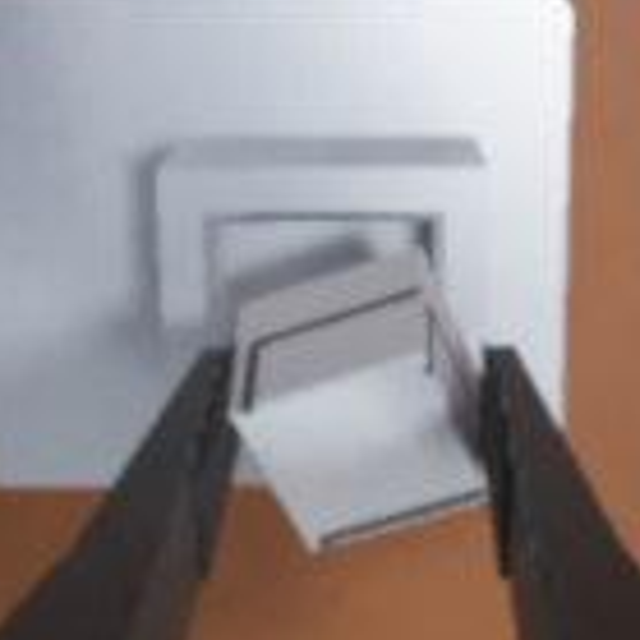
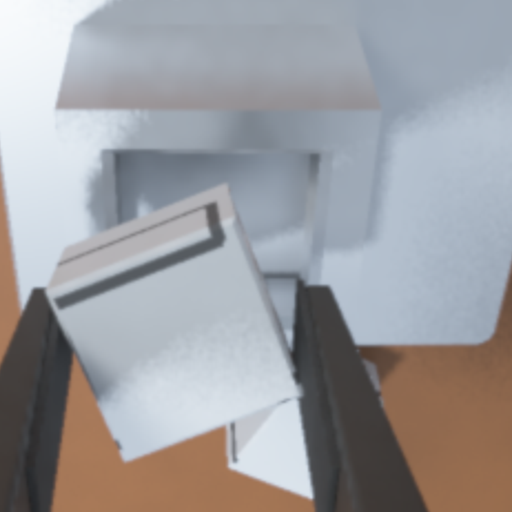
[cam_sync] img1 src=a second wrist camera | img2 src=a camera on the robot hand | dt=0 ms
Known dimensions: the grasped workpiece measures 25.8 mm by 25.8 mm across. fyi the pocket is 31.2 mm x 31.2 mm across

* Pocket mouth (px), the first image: (325, 329)
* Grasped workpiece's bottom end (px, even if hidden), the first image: (366, 343)
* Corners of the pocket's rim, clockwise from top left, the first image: (214, 224), (433, 223), (432, 428), (222, 430)
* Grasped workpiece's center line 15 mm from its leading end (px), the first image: (364, 413)
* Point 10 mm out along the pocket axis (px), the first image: (323, 349)
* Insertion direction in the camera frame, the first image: [-0.03, -0.25, 0.97]
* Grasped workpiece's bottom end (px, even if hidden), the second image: (177, 292)
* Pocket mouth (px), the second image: (215, 245)
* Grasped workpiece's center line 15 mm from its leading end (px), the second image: (177, 323)
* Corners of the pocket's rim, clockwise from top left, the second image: (112, 159), (321, 159), (306, 322), (122, 322)
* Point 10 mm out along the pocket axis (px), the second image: (217, 283)
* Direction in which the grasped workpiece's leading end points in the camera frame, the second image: [-0.02, -0.32, 0.95]
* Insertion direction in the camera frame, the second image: [-0.01, -0.64, 0.77]
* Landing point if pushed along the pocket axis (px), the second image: (178, 251)
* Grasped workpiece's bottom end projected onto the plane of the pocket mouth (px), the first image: (366, 321)
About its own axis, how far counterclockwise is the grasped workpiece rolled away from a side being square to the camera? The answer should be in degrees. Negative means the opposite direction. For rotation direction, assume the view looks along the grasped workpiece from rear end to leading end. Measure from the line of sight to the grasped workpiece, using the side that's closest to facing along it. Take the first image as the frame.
23
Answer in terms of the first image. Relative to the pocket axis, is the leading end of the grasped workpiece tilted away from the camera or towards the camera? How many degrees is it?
21° towards
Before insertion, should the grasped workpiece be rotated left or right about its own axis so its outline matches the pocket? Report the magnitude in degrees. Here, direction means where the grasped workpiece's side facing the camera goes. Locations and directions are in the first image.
22° right
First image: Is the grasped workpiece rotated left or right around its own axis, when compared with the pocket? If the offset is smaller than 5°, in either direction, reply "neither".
Left
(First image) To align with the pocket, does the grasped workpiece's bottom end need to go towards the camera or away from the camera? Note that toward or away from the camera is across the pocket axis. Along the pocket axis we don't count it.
Away
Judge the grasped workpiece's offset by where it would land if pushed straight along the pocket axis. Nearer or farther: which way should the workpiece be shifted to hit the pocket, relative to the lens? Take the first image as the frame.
Farther
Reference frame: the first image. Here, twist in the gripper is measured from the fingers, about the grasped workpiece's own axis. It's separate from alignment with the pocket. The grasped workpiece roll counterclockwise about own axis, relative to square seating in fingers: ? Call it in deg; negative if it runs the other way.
22
